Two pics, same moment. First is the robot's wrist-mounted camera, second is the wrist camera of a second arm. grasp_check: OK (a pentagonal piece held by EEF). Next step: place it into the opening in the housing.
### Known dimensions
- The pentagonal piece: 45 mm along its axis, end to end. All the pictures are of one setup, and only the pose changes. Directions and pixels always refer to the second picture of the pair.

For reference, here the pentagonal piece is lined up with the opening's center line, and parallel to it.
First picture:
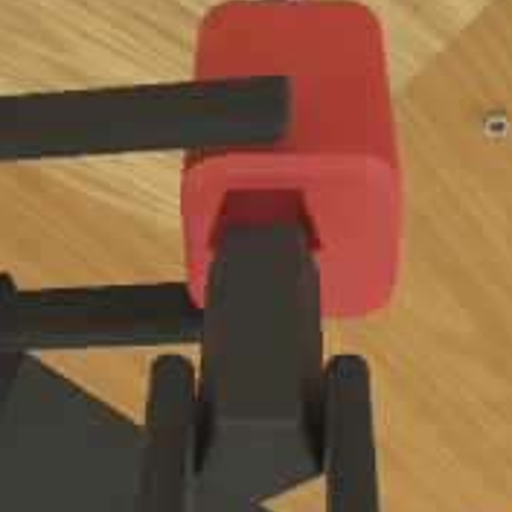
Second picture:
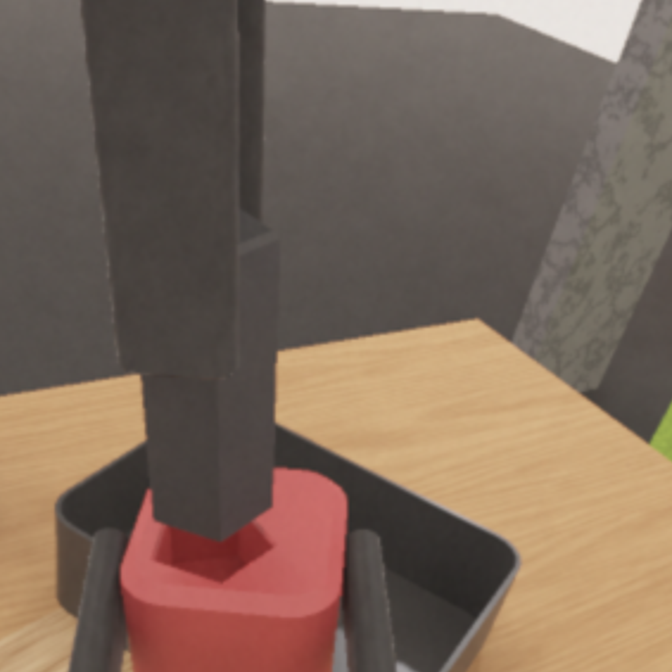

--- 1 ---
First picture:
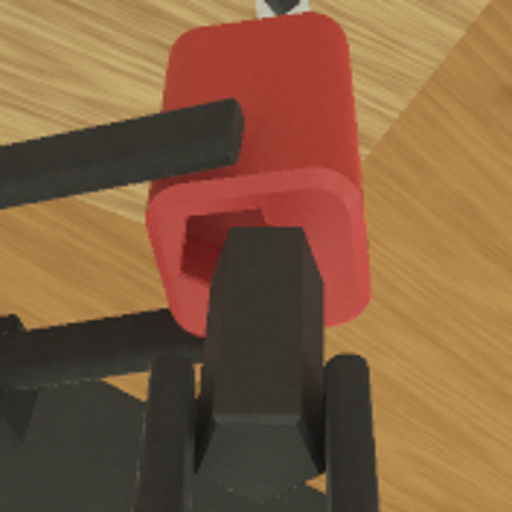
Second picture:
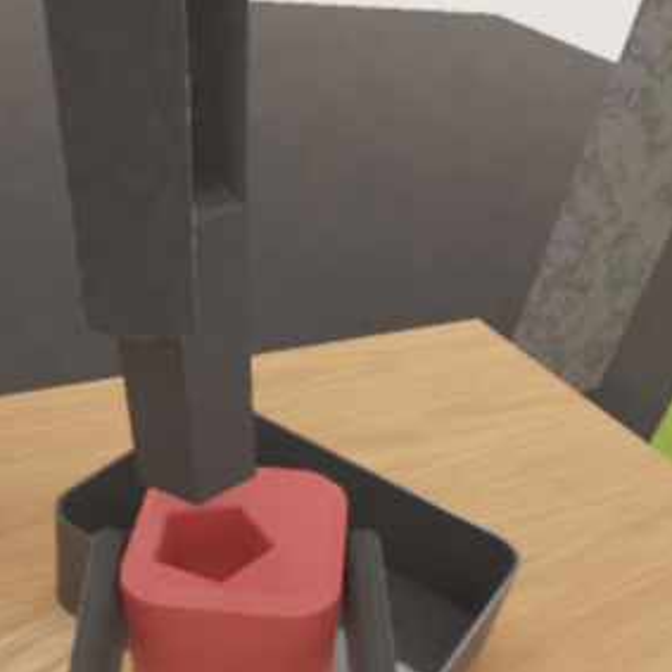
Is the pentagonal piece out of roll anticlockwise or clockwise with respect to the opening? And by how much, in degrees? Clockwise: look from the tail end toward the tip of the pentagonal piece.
Clockwise, 8°
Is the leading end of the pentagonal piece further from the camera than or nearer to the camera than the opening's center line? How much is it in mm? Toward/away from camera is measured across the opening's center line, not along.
Further, 7 mm
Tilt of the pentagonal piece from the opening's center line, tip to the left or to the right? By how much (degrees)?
Right, 2°
